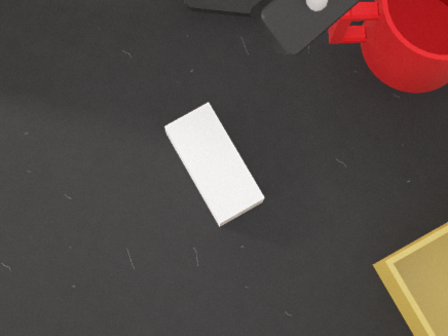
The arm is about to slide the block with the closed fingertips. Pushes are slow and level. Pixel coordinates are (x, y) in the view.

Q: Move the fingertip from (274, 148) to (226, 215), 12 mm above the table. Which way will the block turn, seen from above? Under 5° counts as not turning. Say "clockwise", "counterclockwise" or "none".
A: clockwise
